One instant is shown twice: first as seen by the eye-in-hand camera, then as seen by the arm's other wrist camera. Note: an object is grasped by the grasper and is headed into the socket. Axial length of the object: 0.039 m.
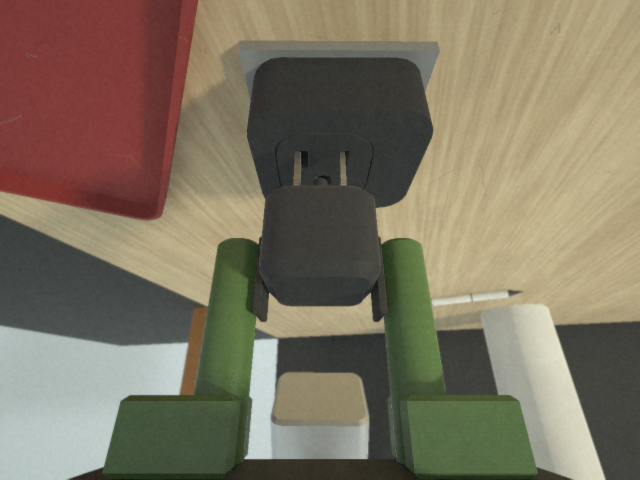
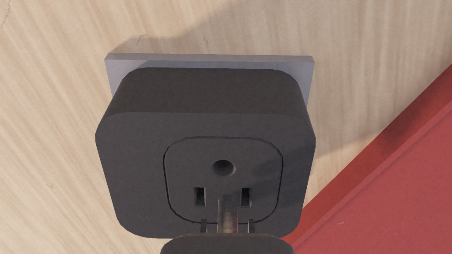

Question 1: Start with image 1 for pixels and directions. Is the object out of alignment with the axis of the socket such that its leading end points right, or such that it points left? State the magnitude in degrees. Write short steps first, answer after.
Leading end at (320, 169)
30 mm back along its center line: (320, 259)
If it were straight, that would be at (320, 259)
The difference has a component of 0.8 px left
At about 3.78 px/mm, that's 0.8 / 3.78 = 0.2 mm
Its back end leans asin(0.2 / 30) = 0° that way
Final answer: 0°
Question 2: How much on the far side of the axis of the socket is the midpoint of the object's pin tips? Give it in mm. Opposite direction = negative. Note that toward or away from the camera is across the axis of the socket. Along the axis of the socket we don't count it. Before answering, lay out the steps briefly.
Image 1: leading end at (320, 169), socket at (323, 170)
Image 2: leading end at (227, 213), socket at (222, 185)
Let g be the gap along the axis, d the offset away from image 1's camera, and s the offset to the right in image 1
s ≈ -1.2 mm
In image 1 it looks -0.3 mm out along the axis: 0.78 g + 0.63 d = -0.3
In image 2 it looks 7.4 mm out along the axis: 0.73 g - 0.69 d + 0.03 s = 7.4
Solving: g = 4.5 mm, d = -6.0 mm
Final answer: -6.0
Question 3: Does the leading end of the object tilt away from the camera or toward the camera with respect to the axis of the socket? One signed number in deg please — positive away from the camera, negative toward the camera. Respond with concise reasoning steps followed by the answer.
If it were straight, the object would be seen about 51° from end-on
It's seen about 51° from end-on
Its back end leans 51 - 51 = 0°
Final answer: 0
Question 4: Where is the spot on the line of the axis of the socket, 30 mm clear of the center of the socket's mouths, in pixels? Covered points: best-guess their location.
(325, 253)
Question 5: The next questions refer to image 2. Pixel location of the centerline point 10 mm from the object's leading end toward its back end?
(227, 246)
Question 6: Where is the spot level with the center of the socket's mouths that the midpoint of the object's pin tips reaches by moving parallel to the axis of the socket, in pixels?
(227, 200)
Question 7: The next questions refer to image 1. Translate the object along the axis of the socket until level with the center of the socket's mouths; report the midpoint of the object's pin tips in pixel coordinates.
(319, 158)
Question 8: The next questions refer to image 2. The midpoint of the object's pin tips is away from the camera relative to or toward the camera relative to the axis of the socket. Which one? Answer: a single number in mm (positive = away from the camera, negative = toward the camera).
6.0
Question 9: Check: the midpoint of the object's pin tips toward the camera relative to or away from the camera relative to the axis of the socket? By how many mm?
away, 6.0 mm
